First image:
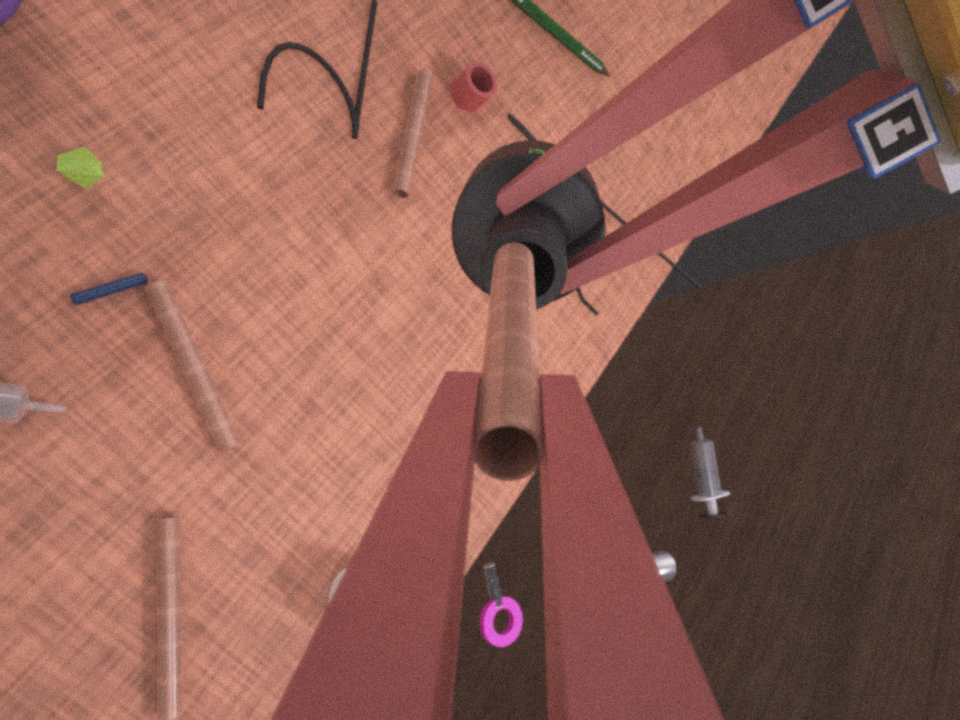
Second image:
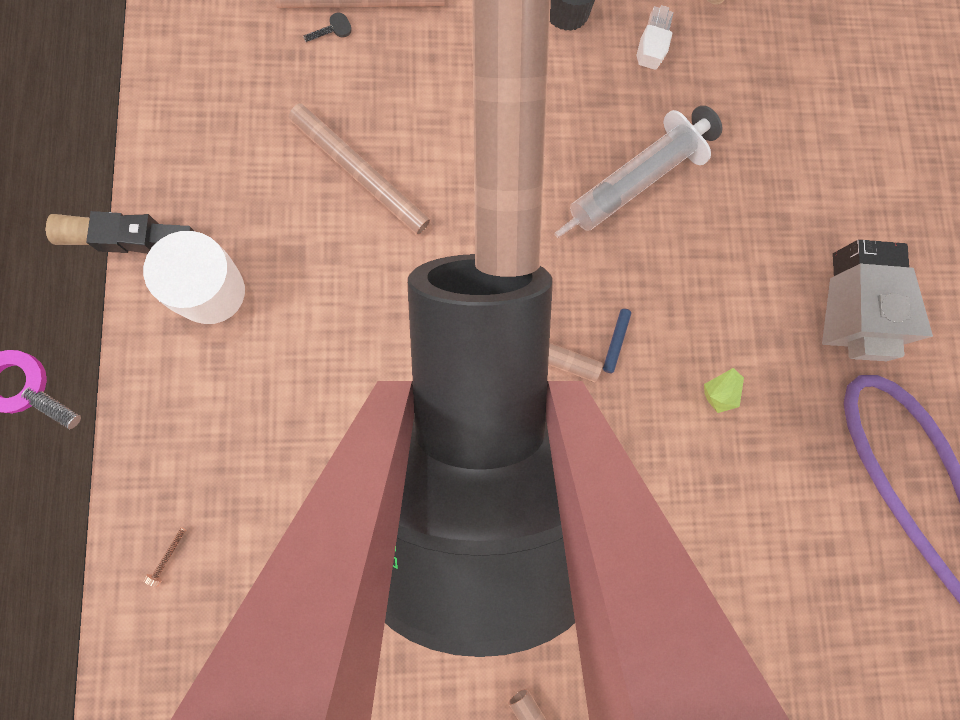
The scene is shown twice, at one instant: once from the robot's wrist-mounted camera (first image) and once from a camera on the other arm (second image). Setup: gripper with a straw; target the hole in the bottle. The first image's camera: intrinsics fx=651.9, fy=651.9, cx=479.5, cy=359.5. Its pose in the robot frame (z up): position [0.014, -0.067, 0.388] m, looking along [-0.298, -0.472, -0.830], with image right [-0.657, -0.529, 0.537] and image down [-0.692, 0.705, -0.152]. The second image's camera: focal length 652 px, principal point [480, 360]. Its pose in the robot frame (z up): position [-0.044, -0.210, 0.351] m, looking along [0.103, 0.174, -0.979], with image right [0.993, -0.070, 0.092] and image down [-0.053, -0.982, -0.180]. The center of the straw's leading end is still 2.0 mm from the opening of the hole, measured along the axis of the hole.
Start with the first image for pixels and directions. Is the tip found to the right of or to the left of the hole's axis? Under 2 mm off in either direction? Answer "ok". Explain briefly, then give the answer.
Tip at [513, 261], hole at [523, 272]
Gap along the axis ≈ 2.0 mm
Pushed straight in, it lands at [514, 259]
Its miss has a component of 11.1 px to the left
Scale that way ≈ 3.57 px/mm
Offset = 11.1 / 3.57 = 3.1 mm
=> left

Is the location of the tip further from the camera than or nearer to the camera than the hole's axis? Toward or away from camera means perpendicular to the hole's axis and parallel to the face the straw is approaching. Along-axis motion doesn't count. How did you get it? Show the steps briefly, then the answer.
The first image: tip at [513, 261], hole at [523, 272]
The second image: tip at [507, 264], hole at [479, 275]
Let g be the gap along the axis, d the offset away from the first image's camera, and s the offset to the right in the first image
s ≈ -3.1 mm
In the first image it looks -2.6 mm out along the axis: 0.35 g + 0.94 d + 0.02 s = -2.6
In the second image it looks 1.9 mm out along the axis: 0.94 g + 0.22 d - 0.26 s = 1.9
Solving: g = 2.0 mm, d = -3.4 mm
=> nearer

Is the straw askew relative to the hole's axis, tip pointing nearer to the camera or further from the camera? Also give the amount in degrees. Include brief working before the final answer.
Tip at [513, 261]
50 mm back along its center line: [511, 338]
If it were straight, that would be at [501, 341]
The difference has a component of 4.8 px nearer to the camera
At about 4.29 px/mm, that's 4.8 / 4.29 = 1.1 mm
Its back end leans asin(1.1 / 50) = 1° that way, so its tip points further from the camera
=> 1° further

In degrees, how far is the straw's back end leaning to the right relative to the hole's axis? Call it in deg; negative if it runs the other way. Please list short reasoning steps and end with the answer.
Tip at [513, 261]
50 mm back along its center line: [511, 338]
If it were straight, that would be at [501, 341]
The difference has a component of 9.1 px to the right
At about 4.79 px/mm, that's 9.1 / 4.79 = 1.9 mm
Its back end leans asin(1.9 / 50) = 2° that way, so its tip points to the left
=> 2
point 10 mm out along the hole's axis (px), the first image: [522, 285]
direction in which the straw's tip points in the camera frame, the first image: [0.06, -0.45, 0.89]
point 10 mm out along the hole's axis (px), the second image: [479, 217]
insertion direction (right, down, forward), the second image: [0.00, 0.89, 0.46]
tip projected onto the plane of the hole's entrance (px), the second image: [507, 275]

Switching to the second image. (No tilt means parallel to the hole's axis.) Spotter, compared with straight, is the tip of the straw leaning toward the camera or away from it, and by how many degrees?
Away from the camera, 3°

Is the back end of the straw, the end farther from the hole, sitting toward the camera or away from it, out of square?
Toward the camera
